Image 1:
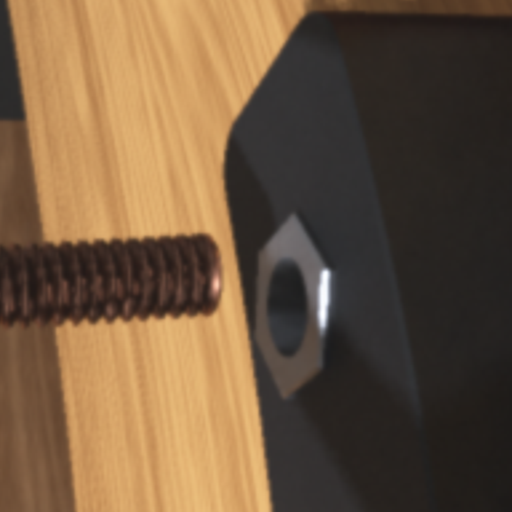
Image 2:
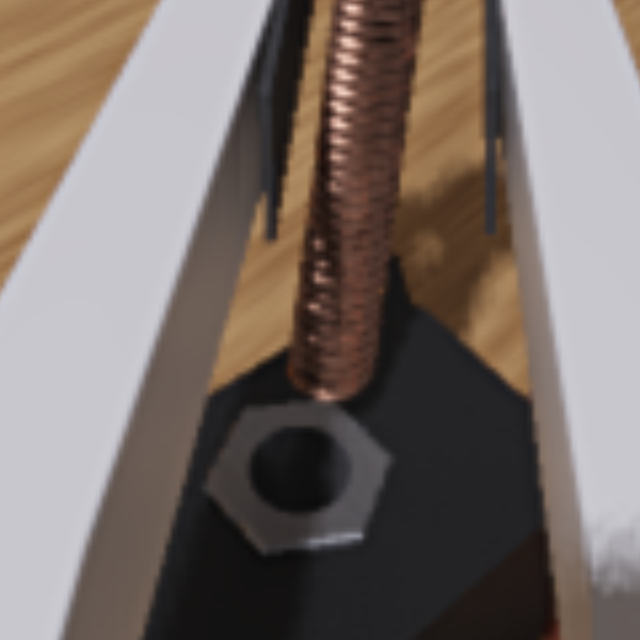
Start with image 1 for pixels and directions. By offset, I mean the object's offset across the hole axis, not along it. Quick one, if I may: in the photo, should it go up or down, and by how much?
Down, 4 mm
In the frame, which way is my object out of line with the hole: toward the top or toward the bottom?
top
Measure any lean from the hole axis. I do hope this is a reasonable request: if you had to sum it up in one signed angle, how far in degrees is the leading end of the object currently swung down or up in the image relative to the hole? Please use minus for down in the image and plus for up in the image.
+2°
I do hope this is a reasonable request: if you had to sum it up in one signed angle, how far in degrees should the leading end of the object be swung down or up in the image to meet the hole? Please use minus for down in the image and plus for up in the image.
-2°
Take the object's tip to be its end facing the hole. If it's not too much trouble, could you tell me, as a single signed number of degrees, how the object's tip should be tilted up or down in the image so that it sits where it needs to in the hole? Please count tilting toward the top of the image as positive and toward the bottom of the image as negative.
-2°
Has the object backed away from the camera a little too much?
Yes
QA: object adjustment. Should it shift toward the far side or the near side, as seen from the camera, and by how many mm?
Near side, 5 mm
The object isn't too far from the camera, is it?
Yes, it is.
